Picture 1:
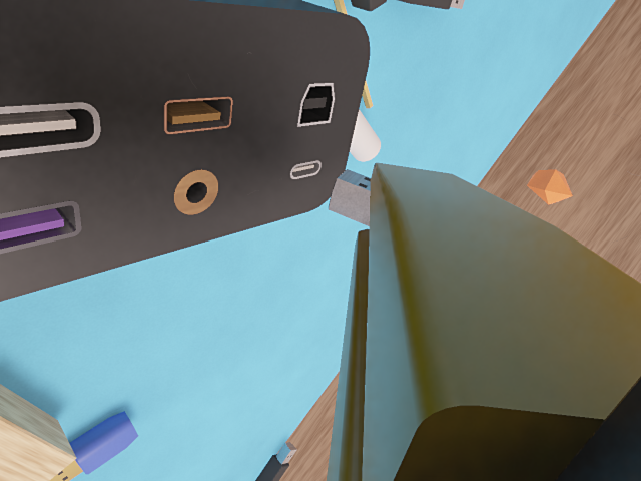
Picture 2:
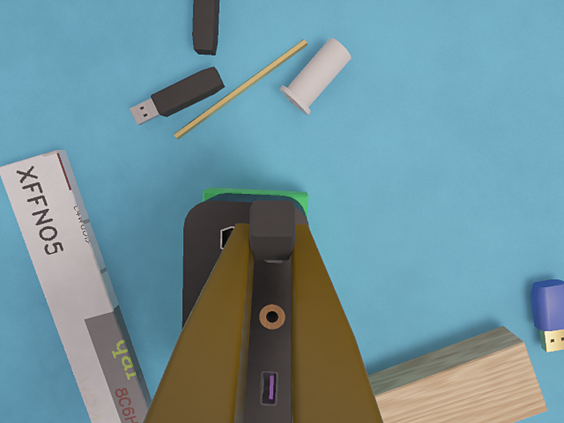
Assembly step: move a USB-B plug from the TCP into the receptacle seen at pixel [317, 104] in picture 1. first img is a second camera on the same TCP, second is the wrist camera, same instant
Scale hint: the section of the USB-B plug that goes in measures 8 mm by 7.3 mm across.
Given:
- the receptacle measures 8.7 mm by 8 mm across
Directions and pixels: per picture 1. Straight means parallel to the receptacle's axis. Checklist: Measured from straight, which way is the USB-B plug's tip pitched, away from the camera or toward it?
The tip is pitched 21° toward the camera.
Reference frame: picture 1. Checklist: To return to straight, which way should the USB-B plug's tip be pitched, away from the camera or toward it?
The tip should be pitched 21° away from the camera.
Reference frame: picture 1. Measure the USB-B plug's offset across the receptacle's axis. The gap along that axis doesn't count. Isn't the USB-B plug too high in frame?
No
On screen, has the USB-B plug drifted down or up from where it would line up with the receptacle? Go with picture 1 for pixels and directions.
Down
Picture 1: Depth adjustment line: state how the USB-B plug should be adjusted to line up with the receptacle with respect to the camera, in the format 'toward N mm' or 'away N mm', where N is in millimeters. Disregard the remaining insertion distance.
toward 6 mm
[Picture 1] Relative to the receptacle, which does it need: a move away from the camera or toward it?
toward
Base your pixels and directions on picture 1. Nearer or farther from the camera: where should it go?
nearer
